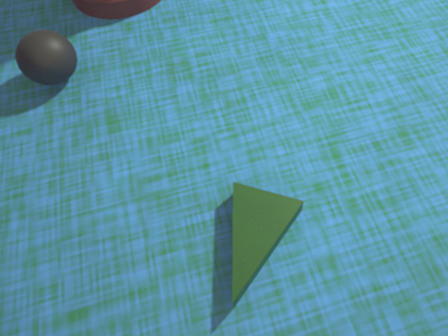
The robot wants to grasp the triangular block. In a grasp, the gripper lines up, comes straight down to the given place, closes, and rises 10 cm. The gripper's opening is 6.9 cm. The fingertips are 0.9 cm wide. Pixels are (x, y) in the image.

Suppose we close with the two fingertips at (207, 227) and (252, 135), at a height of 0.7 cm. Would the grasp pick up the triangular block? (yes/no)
no
